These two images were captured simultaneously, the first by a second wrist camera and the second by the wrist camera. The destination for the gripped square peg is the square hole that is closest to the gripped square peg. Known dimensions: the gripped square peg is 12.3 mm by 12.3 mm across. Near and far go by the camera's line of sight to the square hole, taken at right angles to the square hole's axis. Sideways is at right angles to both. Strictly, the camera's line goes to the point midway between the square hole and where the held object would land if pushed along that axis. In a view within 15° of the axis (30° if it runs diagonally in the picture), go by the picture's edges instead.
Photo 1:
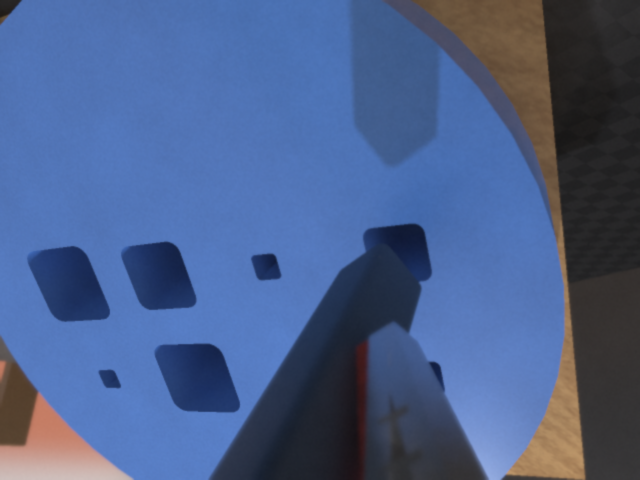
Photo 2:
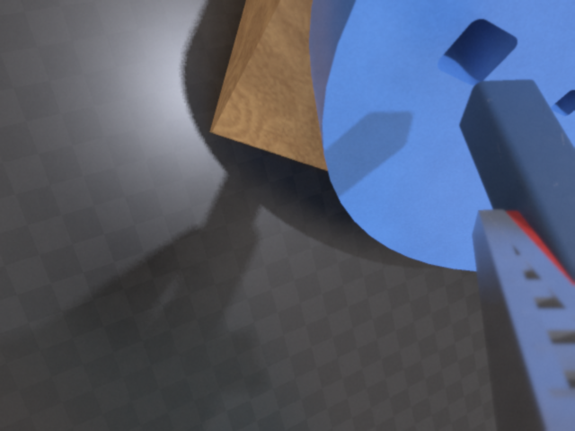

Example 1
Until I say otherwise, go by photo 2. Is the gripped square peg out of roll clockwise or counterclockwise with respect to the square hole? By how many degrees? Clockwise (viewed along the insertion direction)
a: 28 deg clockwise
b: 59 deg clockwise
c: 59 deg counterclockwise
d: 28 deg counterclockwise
d
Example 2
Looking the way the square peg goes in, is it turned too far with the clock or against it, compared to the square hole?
Against it
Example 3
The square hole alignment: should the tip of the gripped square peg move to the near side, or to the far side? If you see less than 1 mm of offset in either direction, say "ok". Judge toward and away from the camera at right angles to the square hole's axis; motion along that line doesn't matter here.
ok
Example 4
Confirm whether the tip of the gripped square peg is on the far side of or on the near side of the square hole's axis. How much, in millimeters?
far side, 0.7 mm
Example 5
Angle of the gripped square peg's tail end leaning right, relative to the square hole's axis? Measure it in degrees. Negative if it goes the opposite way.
-1
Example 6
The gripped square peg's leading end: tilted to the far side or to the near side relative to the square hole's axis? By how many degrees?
far side, 1 deg
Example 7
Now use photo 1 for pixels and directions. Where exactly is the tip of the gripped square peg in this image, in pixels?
(379, 282)
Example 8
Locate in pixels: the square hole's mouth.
(397, 254)
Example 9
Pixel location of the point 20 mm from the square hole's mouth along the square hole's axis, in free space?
(376, 300)
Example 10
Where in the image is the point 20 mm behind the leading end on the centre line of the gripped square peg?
(352, 340)
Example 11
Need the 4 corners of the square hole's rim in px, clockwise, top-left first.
(360, 229), (423, 222), (433, 280), (373, 285)
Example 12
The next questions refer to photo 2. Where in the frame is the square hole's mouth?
(476, 54)
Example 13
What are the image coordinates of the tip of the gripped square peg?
(495, 105)
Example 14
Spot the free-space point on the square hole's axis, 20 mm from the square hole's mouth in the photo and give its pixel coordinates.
(508, 113)
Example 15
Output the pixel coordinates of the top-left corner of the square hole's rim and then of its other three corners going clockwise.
(477, 14), (522, 40), (476, 88), (432, 66)
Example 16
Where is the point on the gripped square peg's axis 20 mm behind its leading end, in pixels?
(532, 179)
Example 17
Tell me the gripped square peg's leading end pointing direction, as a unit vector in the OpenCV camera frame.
[-0.05, -0.79, 0.61]
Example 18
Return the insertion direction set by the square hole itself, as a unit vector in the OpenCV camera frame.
[-0.07, -0.79, 0.60]
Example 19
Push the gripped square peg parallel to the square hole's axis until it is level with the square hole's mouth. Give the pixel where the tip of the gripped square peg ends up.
(471, 59)
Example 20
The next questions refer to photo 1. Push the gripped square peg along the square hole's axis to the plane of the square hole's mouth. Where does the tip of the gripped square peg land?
(395, 248)
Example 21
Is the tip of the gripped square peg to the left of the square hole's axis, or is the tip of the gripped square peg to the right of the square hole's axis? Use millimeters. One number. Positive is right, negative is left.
-0.9
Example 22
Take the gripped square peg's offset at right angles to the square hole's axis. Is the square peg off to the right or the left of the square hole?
It's off to the left.
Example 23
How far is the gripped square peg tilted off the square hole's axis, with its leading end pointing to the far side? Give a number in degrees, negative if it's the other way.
1
